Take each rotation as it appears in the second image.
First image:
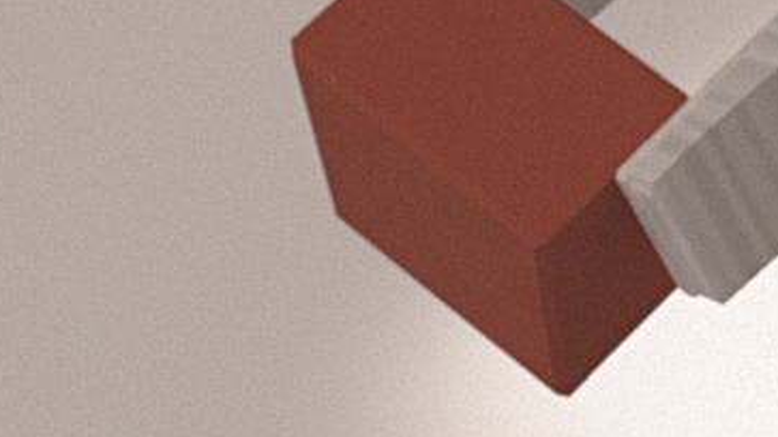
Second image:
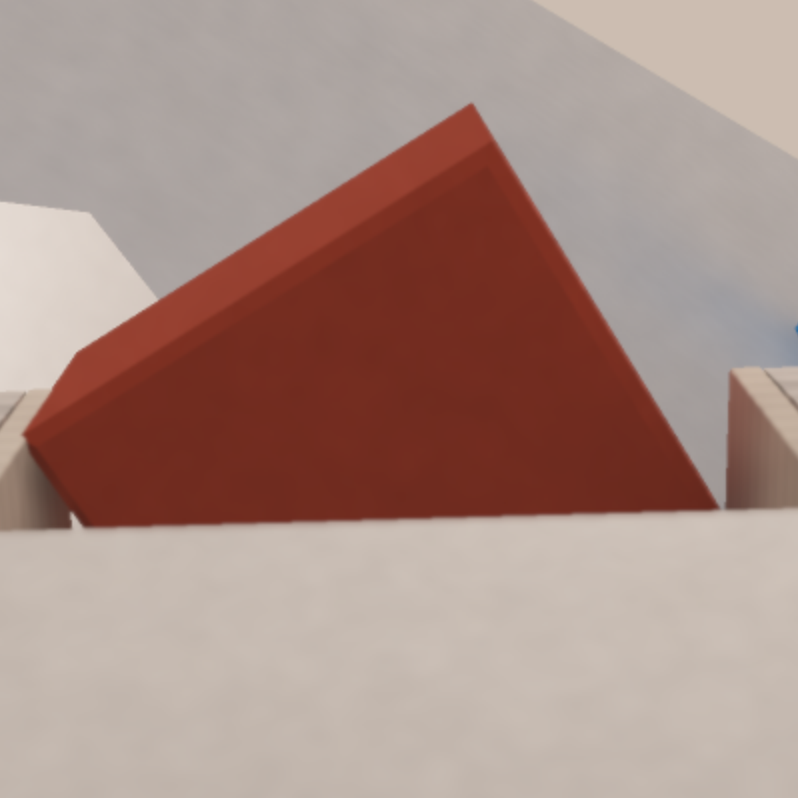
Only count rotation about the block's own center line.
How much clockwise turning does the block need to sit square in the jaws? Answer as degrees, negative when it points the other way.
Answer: 30
